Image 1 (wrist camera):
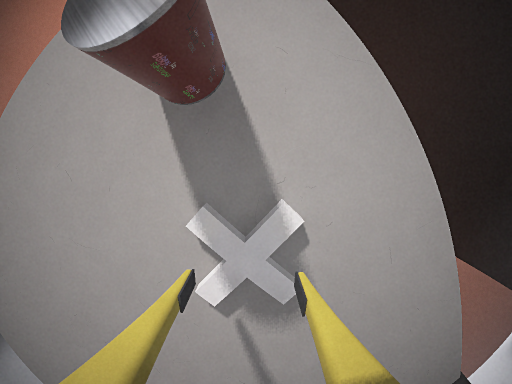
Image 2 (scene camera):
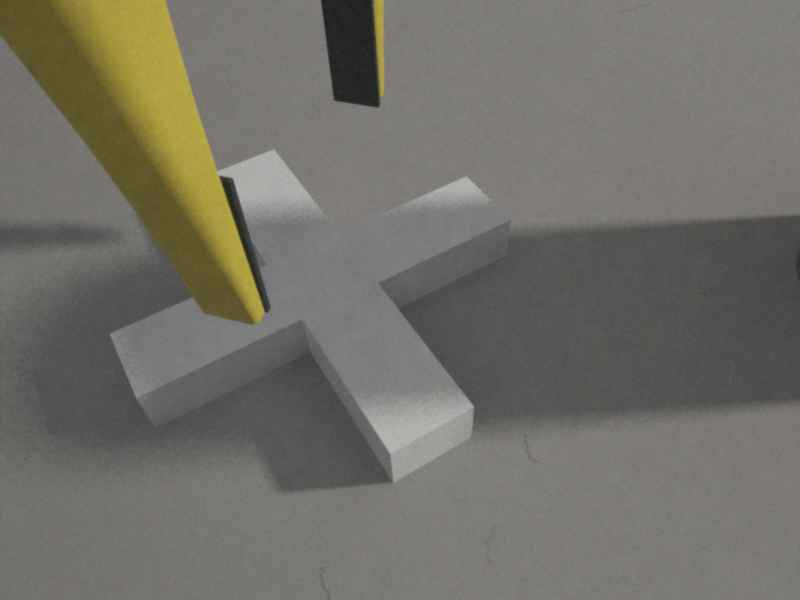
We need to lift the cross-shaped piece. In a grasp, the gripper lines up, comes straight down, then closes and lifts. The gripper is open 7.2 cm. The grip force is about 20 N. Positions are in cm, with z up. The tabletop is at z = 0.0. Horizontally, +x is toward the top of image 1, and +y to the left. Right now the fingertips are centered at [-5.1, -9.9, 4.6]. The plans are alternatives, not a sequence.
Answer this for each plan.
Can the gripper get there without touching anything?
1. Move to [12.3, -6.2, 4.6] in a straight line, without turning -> No
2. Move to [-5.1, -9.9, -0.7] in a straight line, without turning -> No
